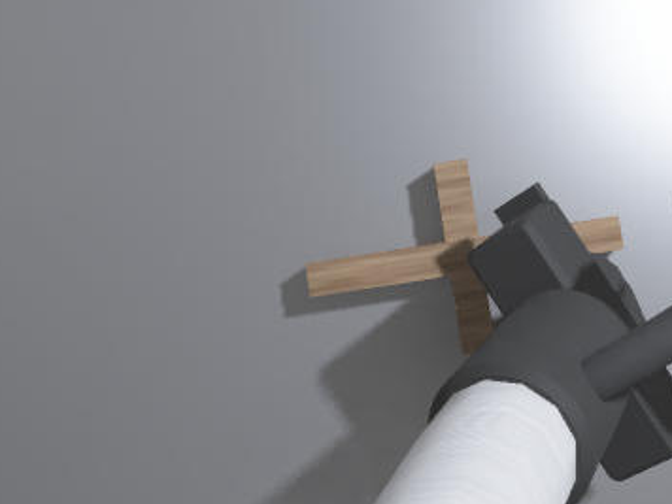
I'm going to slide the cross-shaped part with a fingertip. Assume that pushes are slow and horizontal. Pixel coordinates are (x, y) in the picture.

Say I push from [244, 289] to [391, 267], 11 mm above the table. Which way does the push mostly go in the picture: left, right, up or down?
right

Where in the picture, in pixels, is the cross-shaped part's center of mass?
[464, 256]

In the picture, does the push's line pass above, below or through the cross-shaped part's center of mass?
Through it

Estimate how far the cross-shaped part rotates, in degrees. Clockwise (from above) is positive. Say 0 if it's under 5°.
0
